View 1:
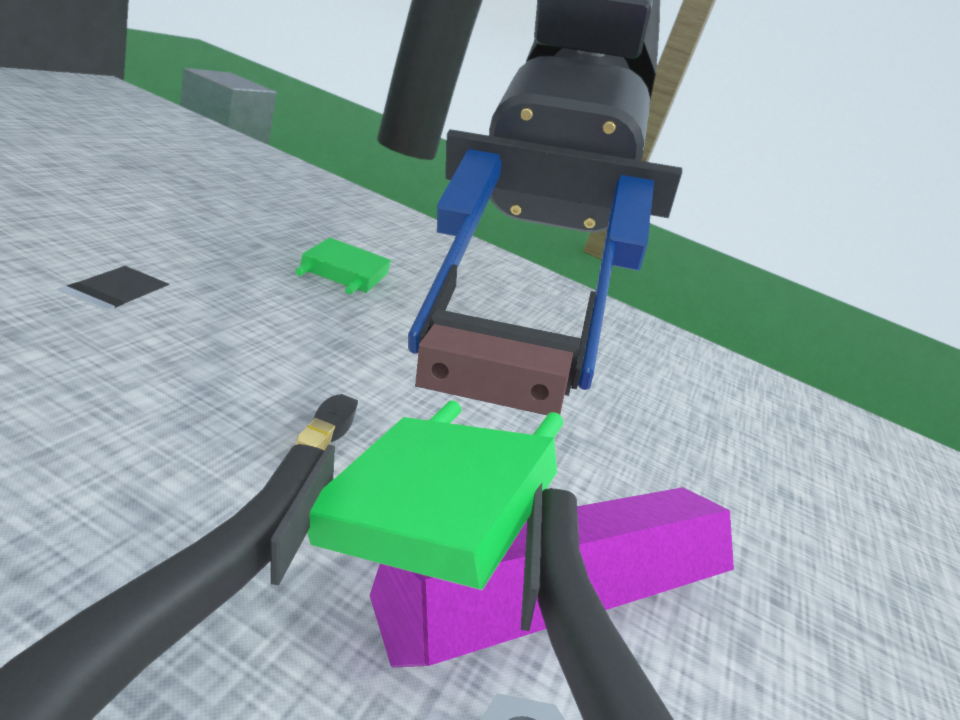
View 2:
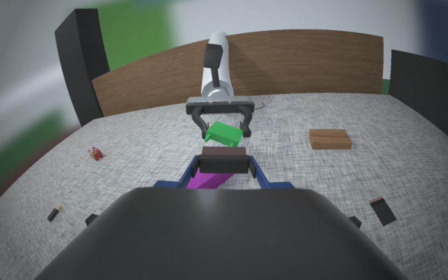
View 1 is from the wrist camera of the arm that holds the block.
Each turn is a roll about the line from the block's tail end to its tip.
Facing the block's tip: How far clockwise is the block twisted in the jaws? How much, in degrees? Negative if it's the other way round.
15.7
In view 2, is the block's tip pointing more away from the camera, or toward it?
Toward
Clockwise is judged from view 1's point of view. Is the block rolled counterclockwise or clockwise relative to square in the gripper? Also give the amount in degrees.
15.7° counterclockwise
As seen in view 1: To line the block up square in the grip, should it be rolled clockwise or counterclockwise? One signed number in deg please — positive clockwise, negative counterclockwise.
15.7
